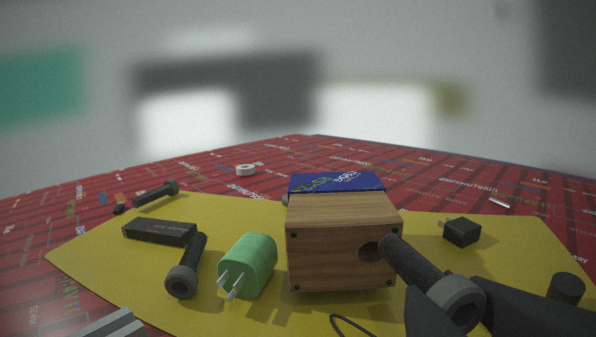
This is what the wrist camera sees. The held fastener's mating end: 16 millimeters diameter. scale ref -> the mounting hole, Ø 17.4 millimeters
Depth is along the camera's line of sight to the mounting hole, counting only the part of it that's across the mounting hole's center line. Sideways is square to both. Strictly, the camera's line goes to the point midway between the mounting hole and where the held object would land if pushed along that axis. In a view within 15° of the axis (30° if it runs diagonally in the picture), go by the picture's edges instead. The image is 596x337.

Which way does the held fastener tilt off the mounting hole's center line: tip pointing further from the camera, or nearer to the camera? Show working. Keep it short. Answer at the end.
Tip at (389, 245)
50 mm back along its center line: (429, 283)
If it were straight, that would be at (414, 298)
The difference has a component of 6.6 px nearer to the camera
At about 1.49 px/mm, that's 6.6 / 1.49 = 4.4 mm
Its rear end leans asin(4.4 / 50) = 5° that way, so its tip points further from the camera
So: further

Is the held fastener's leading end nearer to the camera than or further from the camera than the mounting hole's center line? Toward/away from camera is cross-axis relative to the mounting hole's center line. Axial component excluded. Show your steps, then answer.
Tip at (389, 245), mounting hole at (371, 253)
Gap along the axis ≈ 7.2 mm
Pushed straight in, it lands at (386, 239)
Its miss has a component of 6.6 px nearer to the camera
Scale that way ≈ 1.3 px/mm
Offset = 6.6 / 1.3 = 5.1 mm
So: nearer

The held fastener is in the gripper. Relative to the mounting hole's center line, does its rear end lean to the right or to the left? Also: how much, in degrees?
right, 10°

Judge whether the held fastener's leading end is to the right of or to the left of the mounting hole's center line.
right
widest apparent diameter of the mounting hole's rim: 27 px
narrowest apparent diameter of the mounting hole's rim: 22 px
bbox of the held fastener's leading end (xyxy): [378, 233, 400, 256]
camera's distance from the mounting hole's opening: 18.8 cm
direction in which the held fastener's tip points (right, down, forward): [-0.08, -0.11, 0.99]
